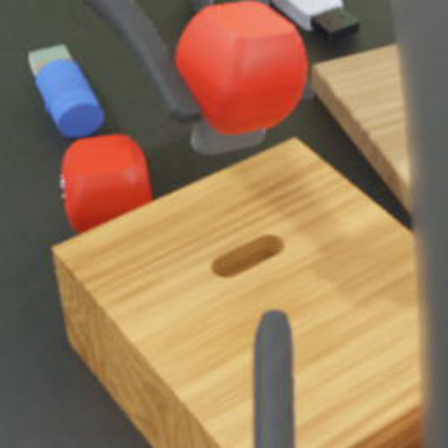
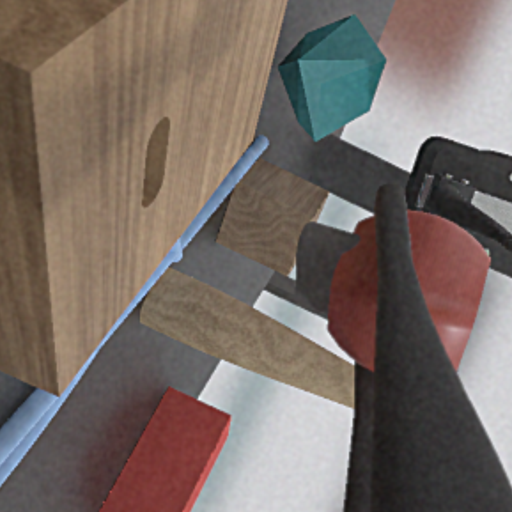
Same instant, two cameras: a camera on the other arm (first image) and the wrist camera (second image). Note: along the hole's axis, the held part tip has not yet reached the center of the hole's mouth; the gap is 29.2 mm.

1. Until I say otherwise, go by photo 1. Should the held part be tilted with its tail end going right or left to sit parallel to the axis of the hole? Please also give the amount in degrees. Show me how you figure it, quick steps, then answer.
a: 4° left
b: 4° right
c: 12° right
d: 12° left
Leading end at x=227, y=142
20 mm back along its center line: x=242, y=59
If it were straight, that would be at x=223, y=65
The difference has a component of 19.4 px right
At about 4.89 px/mm, that's 19.4 / 4.89 = 4.0 mm
Its tail end leans asin(4.0 / 20) = 12° that way, so its leading end points left
=> d

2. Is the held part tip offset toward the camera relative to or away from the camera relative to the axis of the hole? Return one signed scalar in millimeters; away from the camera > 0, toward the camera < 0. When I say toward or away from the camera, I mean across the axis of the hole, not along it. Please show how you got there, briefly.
Photo 1: leading end at x=227, y=142, hole at x=248, y=255
Photo 2: leading end at x=302, y=264, hole at x=155, y=164
Let g be the gap along the axis, d the offset away from photo 1's camera, and s the offset to the right in photo 1
s ≈ -3.3 mm
In photo 1 it looks 24.3 mm out along the axis: 0.73 g + 0.68 d + 0.01 s = 24.3
In photo 2 it looks 26.8 mm out along the axis: 0.95 g - 0.29 d - 0.07 s = 26.8
Solving: g = 29.3 mm, d = 4.3 mm
=> 4.3

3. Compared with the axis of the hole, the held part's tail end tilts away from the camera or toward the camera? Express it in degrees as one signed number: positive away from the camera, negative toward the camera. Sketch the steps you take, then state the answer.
If it were straight, the held part would be seen about 52° from end-on
It's seen about 60° from end-on
Its tail end leans 60 - 52 = 8° away from the camera, so its leading end points toward the camera
=> 8

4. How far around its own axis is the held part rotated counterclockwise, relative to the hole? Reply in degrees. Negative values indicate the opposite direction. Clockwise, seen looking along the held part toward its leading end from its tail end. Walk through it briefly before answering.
Across its leading end, its midline runs from x=195, y=149 to x=258, y=136
Matched to the hole, that would run from x=195, y=149 to x=258, y=136
So it's rolled about 0°
=> 0
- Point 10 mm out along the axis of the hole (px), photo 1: x=246, y=222
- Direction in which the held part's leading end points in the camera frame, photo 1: [-0.19, 0.85, 0.49]
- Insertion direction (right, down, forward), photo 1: [0.00, 0.78, 0.62]
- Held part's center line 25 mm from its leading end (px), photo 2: x=448, y=307
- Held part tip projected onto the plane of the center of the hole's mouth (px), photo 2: x=138, y=185
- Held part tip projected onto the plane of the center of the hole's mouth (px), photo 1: x=232, y=243
